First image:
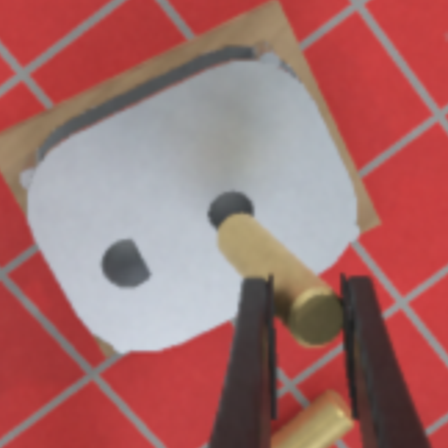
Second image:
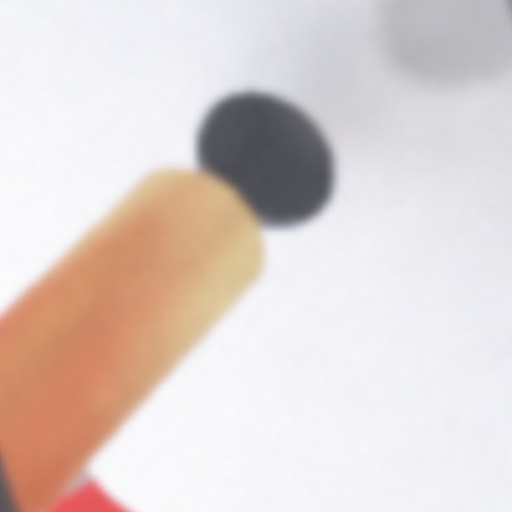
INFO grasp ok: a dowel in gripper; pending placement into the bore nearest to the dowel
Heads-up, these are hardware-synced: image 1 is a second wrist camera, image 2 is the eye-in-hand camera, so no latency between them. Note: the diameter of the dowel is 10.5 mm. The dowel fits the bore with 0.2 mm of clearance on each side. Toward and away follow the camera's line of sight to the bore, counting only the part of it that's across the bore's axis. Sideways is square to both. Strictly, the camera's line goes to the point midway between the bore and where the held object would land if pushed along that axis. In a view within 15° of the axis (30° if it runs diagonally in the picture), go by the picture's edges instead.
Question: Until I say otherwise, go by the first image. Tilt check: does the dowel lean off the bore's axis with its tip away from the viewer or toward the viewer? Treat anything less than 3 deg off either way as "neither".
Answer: away

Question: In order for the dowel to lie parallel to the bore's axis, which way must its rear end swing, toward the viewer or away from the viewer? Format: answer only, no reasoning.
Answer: away

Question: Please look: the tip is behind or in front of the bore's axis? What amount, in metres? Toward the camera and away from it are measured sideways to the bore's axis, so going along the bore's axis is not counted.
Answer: in front, 0.0002 m
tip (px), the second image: (205, 224)
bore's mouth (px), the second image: (264, 161)
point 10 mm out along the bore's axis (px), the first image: (238, 235)
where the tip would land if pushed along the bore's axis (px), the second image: (265, 163)
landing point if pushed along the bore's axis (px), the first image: (231, 212)
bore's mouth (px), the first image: (231, 213)
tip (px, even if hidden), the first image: (238, 236)
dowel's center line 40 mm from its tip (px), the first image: (309, 309)
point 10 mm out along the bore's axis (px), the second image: (209, 217)
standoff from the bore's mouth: 0.0107 m
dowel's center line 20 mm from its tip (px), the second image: (36, 397)
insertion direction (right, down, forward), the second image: [0.18, -0.51, 0.84]
